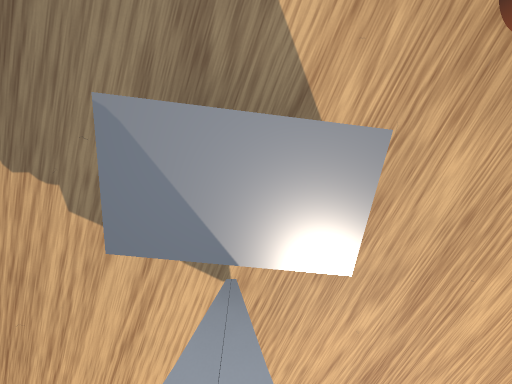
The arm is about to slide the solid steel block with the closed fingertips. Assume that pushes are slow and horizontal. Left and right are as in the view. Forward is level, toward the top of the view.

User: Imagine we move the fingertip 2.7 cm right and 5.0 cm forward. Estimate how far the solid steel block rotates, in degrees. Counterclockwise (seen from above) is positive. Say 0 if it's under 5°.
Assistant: 21

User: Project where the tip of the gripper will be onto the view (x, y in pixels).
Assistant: [287, 195]

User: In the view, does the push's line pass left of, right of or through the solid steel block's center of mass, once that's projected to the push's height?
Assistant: Right of it

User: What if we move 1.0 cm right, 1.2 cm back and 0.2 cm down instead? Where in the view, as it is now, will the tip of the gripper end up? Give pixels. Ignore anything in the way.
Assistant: [250, 301]
